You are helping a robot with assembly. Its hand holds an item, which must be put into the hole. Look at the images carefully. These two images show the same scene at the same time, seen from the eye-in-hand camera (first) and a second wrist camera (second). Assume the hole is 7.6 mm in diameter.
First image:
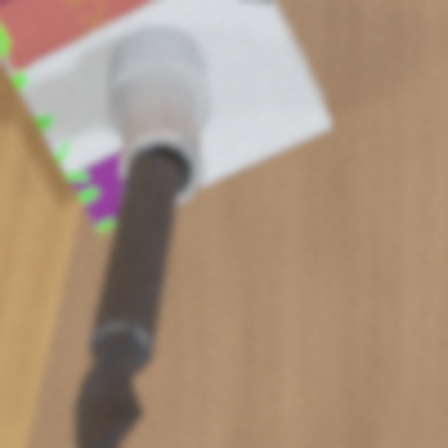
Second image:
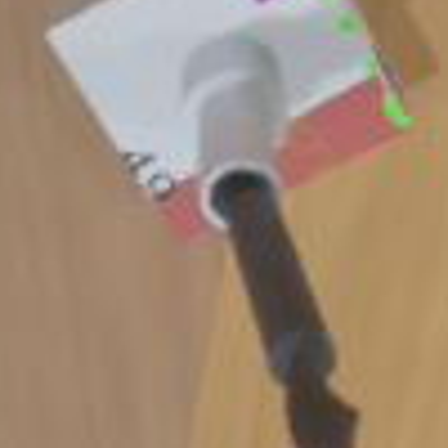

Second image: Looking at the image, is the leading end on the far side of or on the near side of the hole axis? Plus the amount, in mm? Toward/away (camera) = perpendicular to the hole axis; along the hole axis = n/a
0.8 mm to the far side
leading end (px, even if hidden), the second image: (251, 213)
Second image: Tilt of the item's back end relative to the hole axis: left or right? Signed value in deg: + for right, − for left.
6
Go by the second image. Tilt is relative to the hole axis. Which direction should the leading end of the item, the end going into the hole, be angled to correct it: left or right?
right
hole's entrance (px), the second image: (240, 197)
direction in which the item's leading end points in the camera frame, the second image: [-0.13, -0.30, 0.94]
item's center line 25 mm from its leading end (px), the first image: (132, 286)
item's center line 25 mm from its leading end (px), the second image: (283, 306)
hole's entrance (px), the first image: (162, 172)
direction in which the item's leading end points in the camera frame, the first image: [0.19, -0.41, 0.89]
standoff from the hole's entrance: 2.9 mm
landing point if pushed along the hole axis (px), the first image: (152, 166)
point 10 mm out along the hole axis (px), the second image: (242, 236)
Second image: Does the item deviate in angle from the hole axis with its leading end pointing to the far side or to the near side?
far side
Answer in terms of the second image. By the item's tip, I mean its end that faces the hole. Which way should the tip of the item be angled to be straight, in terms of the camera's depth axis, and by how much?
Toward the camera, 4°
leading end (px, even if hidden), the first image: (153, 176)
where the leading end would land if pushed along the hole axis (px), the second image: (250, 202)
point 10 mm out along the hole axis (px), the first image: (164, 207)
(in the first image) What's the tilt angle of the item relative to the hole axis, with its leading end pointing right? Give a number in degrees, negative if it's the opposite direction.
6
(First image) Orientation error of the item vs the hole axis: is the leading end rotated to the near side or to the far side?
near side
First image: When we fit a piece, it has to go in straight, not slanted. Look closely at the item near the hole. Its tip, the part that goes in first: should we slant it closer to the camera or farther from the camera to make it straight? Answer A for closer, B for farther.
B
